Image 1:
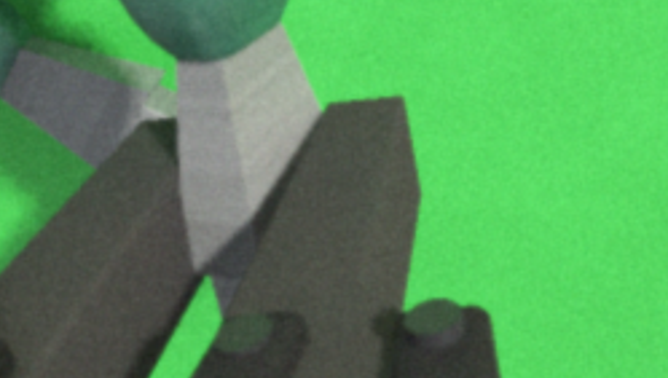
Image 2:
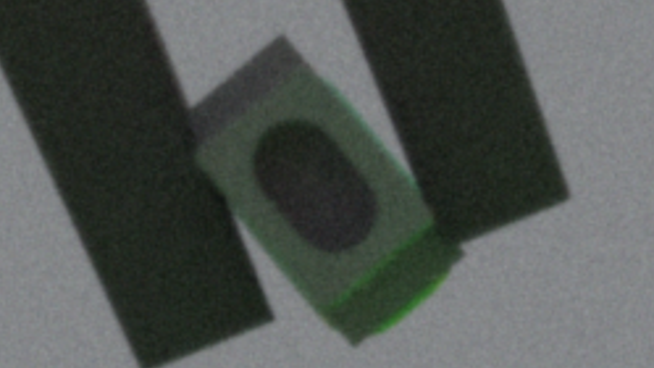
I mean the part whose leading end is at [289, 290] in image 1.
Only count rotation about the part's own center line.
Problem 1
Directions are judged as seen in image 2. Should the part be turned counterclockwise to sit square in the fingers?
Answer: No
